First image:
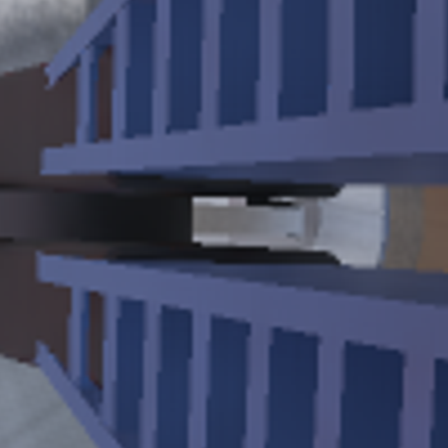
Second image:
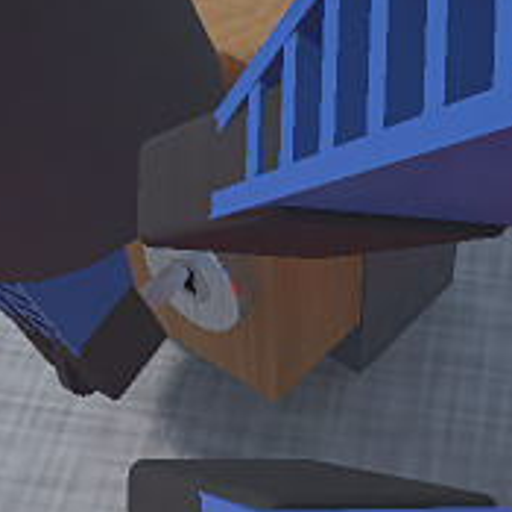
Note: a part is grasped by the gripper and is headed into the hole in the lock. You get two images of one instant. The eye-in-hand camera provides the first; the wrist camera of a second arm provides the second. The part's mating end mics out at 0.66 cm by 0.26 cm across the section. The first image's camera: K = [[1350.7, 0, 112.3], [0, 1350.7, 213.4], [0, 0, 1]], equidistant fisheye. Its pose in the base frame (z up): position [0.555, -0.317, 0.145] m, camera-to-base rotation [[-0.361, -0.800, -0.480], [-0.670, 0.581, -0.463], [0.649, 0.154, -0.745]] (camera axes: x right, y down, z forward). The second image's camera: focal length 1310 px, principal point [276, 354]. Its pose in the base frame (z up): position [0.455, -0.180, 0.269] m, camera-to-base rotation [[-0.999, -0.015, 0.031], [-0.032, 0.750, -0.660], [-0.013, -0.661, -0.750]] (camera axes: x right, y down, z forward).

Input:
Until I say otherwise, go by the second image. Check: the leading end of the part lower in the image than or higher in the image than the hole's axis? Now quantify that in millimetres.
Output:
Higher, 2.5 mm

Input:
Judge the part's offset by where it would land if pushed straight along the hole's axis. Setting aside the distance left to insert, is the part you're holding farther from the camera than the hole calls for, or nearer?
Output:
Nearer

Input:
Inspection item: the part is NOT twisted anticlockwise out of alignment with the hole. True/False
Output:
False
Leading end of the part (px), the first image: [294, 221]
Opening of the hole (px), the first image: [272, 215]
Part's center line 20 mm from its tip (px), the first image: [144, 217]
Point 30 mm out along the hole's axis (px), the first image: [37, 206]
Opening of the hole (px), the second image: [189, 280]
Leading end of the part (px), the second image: [184, 270]
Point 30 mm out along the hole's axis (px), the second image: [97, 357]
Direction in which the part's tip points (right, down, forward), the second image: [0.63, -0.59, 0.51]
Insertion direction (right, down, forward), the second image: [0.63, -0.59, 0.50]
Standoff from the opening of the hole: 1.4 mm
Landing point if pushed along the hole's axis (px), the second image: [188, 266]
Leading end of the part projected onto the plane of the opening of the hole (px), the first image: [303, 222]
